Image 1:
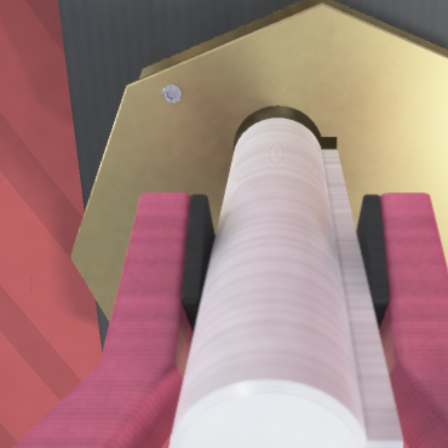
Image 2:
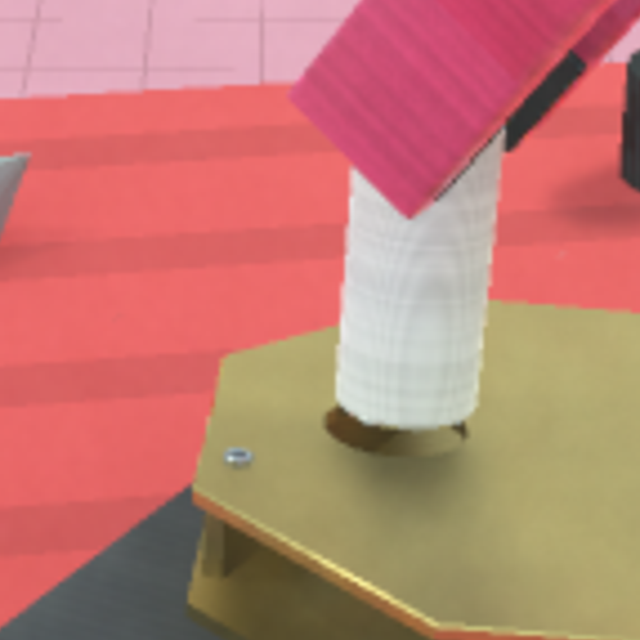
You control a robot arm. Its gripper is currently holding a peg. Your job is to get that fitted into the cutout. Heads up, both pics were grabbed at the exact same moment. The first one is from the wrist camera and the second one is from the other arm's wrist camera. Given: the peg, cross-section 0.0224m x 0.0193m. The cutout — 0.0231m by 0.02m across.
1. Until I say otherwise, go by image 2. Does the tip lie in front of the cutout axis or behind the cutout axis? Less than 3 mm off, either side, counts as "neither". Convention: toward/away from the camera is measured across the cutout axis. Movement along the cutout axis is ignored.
neither
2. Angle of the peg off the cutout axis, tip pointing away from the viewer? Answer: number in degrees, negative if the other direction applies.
0
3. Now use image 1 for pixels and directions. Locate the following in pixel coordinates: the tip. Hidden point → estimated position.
x=278, y=159
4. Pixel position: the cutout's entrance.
x=278, y=148
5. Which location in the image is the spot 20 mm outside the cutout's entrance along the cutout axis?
x=277, y=183
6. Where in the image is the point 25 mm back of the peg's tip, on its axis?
x=276, y=207
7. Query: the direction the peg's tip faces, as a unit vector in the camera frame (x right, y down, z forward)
[0.00, -0.36, 0.93]
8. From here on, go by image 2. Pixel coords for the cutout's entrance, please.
x=395, y=426
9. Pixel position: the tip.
x=405, y=404
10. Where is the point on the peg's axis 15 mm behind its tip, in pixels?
x=414, y=301
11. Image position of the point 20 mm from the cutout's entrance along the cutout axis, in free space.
x=407, y=289
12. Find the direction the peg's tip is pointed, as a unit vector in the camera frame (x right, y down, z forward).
[-0.08, 0.87, 0.48]
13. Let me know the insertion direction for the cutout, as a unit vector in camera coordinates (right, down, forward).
[-0.08, 0.87, 0.48]
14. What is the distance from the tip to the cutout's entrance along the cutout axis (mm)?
3.6
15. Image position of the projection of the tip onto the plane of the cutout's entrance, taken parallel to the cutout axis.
x=403, y=428
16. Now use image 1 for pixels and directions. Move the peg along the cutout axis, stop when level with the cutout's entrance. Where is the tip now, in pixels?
x=278, y=153
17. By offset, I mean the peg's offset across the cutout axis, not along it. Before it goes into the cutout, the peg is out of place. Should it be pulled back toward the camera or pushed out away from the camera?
Pulled back
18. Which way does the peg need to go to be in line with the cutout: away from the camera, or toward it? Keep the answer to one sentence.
It needs to go toward the camera.
